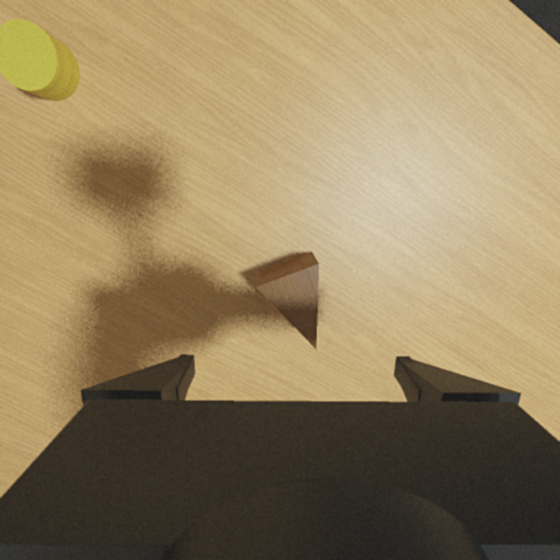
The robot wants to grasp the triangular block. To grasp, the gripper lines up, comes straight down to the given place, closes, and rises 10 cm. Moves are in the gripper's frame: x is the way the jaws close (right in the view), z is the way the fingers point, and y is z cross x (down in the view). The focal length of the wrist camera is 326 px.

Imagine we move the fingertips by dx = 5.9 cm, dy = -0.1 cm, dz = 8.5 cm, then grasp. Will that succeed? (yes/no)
no

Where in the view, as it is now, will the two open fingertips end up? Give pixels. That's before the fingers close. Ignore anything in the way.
(302, 305) and (433, 307)

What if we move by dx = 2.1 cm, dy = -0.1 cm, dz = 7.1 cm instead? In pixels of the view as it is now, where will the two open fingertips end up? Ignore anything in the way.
(249, 311) and (388, 312)

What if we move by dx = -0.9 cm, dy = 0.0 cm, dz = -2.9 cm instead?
(155, 400) and (395, 402)
